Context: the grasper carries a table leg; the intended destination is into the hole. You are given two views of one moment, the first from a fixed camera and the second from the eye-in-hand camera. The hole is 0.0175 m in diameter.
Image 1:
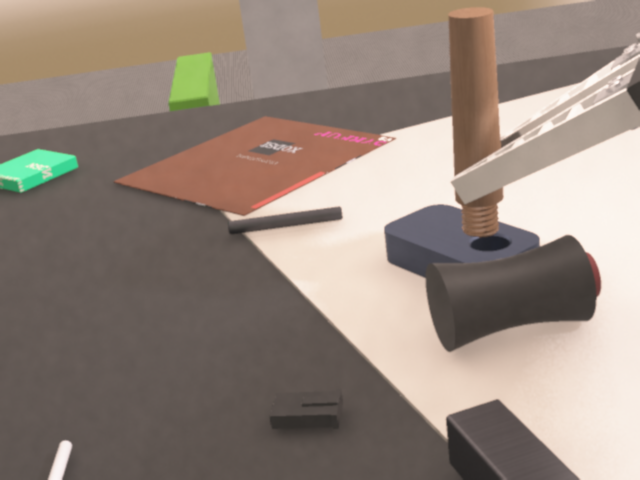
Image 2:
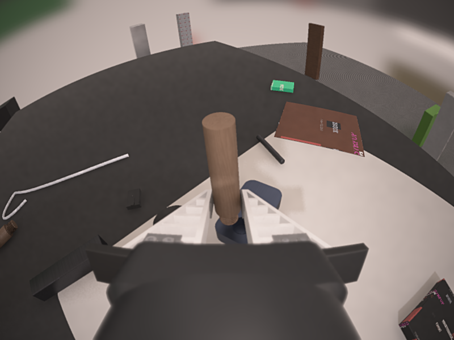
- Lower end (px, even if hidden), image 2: (228, 217)
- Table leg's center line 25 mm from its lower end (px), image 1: (478, 176)
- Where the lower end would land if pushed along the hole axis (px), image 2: (229, 224)
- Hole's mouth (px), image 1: (490, 242)
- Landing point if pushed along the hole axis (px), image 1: (482, 252)
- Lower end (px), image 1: (480, 230)
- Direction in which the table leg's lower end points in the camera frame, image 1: [0.11, 0.90, 0.41]
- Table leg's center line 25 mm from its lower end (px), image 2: (226, 200)
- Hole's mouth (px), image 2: (242, 224)
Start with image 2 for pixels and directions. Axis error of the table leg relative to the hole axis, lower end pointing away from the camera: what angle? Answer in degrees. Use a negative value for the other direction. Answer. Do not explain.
0.9
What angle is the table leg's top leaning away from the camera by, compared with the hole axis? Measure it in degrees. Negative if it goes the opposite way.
-0.9
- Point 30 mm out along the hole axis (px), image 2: (241, 204)
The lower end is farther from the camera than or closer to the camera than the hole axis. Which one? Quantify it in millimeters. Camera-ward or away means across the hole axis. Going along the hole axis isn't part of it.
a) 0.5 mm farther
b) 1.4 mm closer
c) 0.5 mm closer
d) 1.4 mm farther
d
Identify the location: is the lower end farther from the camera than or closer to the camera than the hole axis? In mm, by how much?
1.4 mm farther
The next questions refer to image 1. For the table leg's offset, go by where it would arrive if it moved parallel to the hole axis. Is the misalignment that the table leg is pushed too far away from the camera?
No
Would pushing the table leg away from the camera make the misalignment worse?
No
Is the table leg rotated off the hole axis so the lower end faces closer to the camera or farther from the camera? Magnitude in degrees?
0.2° farther
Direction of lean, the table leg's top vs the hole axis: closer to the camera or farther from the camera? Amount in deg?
0.2° closer
